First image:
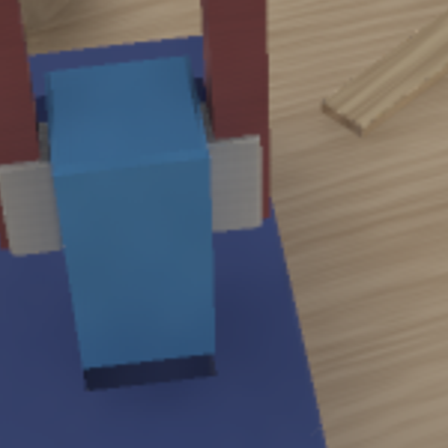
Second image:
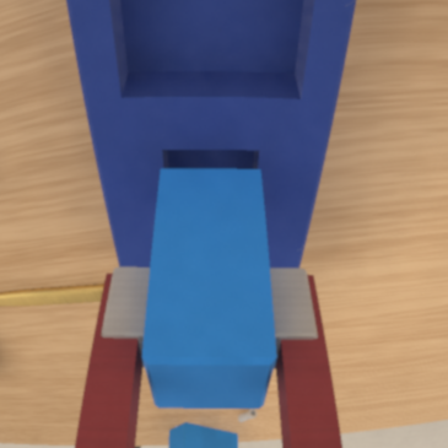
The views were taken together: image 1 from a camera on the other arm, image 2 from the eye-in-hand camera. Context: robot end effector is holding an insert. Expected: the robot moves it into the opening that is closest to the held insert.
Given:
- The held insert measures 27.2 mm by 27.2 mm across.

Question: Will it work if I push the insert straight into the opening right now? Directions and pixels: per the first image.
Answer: Yes. It's lined up and straight, so guide it straight in.
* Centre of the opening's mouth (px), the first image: [144, 331]
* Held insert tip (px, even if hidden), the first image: [142, 312]
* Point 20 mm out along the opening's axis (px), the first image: [138, 271]
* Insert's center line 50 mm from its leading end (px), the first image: [126, 142]
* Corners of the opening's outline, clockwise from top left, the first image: [75, 290], [199, 275], [216, 375], [85, 391]
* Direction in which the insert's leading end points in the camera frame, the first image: [0.09, 0.61, 0.79]
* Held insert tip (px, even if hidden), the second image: [210, 200]
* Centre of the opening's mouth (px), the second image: [210, 184]
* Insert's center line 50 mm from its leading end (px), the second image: [209, 355]
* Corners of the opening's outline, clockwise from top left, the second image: [162, 149], [259, 150], [252, 216], [167, 215]
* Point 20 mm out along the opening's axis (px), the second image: [210, 234]
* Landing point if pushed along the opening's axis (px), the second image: [210, 185]
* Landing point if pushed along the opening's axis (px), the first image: [144, 332]
